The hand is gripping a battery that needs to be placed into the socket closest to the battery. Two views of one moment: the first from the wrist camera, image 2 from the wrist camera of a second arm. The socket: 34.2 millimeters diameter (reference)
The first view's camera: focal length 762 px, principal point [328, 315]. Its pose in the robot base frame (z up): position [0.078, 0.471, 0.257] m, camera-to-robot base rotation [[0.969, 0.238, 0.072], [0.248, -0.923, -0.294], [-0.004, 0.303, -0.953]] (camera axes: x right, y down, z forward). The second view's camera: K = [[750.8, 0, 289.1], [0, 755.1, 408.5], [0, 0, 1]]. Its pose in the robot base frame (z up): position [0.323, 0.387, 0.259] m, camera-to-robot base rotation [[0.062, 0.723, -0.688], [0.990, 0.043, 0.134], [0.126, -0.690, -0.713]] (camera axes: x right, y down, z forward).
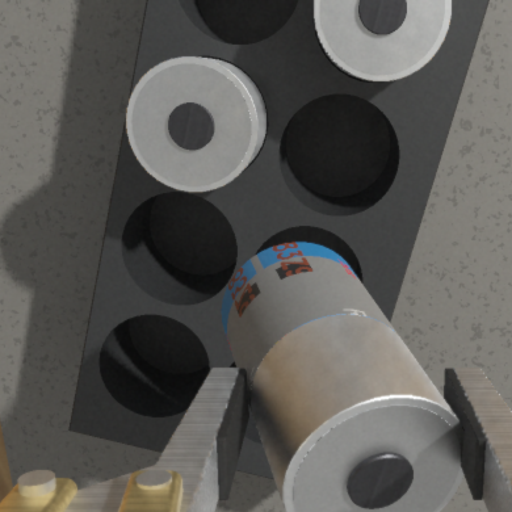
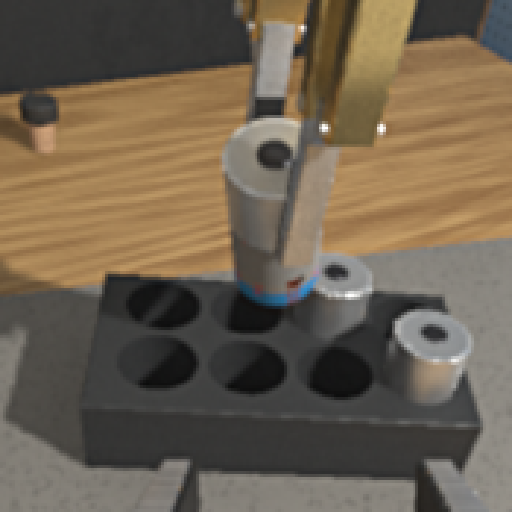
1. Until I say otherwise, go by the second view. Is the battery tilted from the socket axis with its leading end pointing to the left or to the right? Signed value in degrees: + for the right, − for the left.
5

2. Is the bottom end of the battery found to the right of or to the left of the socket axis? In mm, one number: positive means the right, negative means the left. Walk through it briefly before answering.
Leading end at [276, 269], socket at [247, 366]
Gap along the axis ≈ 48.9 mm
Pushed straight in, it lands at [263, 362]
Its miss has a component of 14.9 px to the right
Scale that way ≈ 2.31 px/mm
Offset = 14.9 / 2.31 = 6.5 mm
Answer: 6.5

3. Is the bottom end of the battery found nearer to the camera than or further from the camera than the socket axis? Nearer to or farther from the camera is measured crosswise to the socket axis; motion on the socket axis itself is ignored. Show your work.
The second view: leading end at [276, 269], socket at [247, 366]
The first view: leading end at [291, 306], socket at [305, 282]
Let g be the gap along the axis, d the offset away from the second view's camera, and s the offset to the right in the second view
s ≈ 6.4 mm
In the second view it looks 38.7 mm out along the axis: 0.73 g + 0.68 d - 0.01 s = 38.7
In the first view it looks -2.6 mm across the axis (right is positive): -0.97 d + 0.24 s = -2.6
Solving: g = 49.1 mm, d = 4.3 mm
Answer: Further

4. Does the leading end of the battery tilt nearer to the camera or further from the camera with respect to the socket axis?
Further
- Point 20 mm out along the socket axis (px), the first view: [303, 301]
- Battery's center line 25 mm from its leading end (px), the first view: [320, 363]
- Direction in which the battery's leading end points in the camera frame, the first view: [-0.28, -0.48, 0.83]
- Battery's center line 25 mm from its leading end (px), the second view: [275, 228]
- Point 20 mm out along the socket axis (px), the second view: [252, 331]
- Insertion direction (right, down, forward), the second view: [-0.13, 0.69, 0.71]
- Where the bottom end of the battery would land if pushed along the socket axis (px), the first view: [299, 257]
